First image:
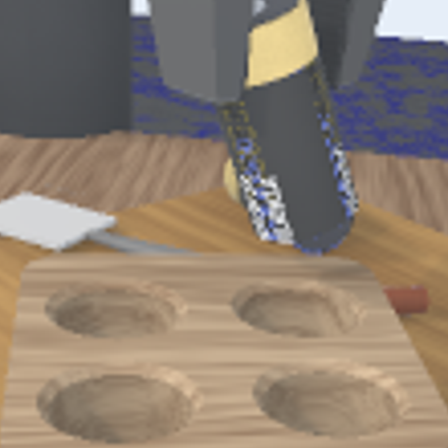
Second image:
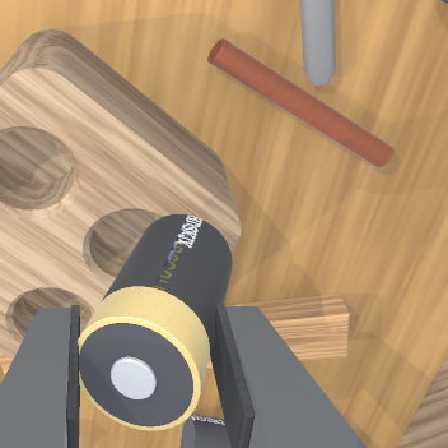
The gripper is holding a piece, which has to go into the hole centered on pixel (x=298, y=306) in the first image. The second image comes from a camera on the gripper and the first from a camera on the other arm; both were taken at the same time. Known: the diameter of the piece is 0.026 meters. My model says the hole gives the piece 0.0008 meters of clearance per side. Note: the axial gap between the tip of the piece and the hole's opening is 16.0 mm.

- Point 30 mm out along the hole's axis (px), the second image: (134, 323)
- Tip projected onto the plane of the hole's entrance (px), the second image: (179, 222)
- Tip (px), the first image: (305, 215)
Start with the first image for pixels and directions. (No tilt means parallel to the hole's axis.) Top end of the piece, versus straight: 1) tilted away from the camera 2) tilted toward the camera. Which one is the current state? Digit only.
2
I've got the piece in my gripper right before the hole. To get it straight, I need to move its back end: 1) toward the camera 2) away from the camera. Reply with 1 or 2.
2
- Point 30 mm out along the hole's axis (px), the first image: (308, 183)
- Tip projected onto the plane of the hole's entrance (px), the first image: (300, 276)
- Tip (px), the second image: (184, 257)
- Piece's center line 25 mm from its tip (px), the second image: (163, 306)
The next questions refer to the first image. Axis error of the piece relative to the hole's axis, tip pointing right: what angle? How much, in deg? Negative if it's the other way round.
19
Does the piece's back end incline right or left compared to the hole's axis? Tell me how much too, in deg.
Left, 19°
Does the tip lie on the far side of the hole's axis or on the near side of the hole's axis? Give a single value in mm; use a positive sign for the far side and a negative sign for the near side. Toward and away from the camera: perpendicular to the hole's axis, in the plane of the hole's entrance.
17.5
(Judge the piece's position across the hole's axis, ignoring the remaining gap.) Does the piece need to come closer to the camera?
Yes.
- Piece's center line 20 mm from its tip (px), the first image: (283, 139)
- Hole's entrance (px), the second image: (133, 250)
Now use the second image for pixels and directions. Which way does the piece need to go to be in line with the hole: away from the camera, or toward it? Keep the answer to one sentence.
It needs to go away from the camera.
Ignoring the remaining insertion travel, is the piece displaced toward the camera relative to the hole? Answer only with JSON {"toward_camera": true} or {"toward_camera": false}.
{"toward_camera": true}
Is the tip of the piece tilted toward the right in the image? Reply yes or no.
yes
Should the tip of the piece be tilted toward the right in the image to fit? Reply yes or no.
no
